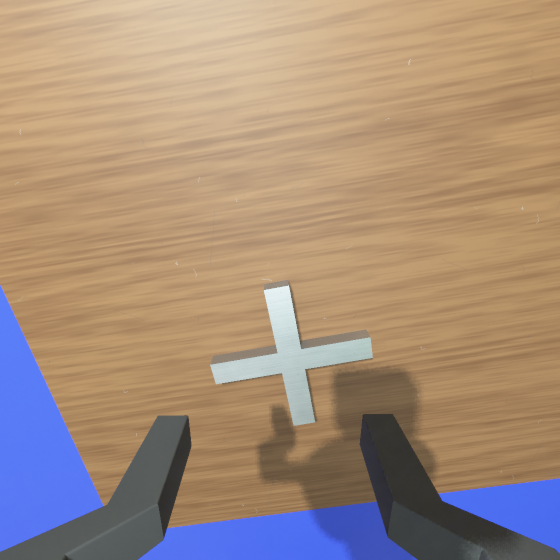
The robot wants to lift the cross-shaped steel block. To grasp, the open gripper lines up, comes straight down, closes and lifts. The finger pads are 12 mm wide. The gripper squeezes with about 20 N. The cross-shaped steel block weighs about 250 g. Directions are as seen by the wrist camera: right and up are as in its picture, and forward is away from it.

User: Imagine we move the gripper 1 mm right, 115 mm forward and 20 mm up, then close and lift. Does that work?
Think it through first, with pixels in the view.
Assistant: Open fingertips: (240, 319) and (319, 318)
Their height above the table: 6 mm
Way in: clear.
The fingers overlap it by 5 mm from their tips.
Width at the pads: 17 mm
Once gripped, the pads press on it head-on.
Weight: about 250 g
Center of mass: (291, 356), 29 mm horizontally from the middle of where it's gripped
The pads can hold that.
Answer: Yes
